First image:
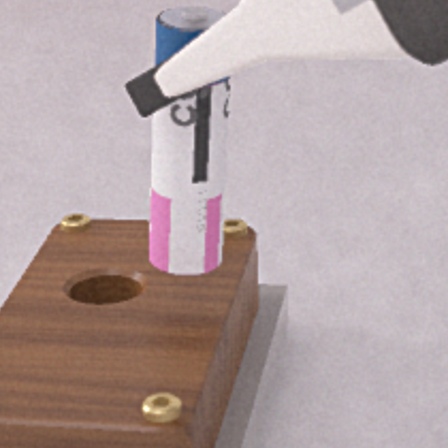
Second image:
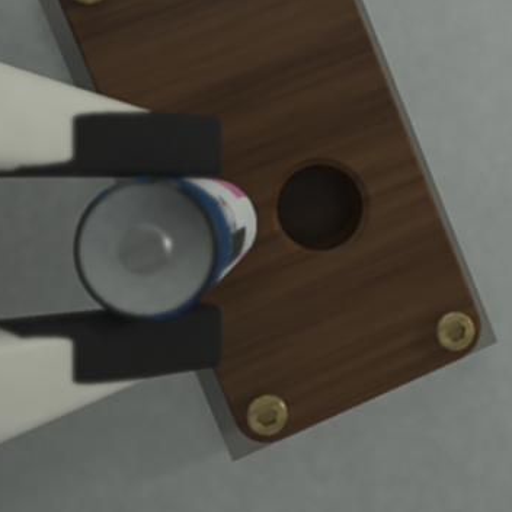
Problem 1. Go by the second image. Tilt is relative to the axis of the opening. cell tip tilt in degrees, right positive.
5
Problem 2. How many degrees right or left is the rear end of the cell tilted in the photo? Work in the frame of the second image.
5° left.
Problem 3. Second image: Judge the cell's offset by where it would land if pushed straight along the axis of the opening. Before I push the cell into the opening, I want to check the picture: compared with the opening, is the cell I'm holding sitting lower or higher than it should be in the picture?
lower
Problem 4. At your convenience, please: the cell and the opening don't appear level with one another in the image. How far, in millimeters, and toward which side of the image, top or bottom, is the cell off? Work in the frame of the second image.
Toward the bottom, 2.3 mm
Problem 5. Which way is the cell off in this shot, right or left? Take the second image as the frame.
It's off to the left.
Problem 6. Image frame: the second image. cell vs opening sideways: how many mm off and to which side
18.2 mm, left
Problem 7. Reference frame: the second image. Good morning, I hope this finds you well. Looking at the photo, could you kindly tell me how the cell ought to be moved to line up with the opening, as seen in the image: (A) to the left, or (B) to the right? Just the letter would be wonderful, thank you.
B
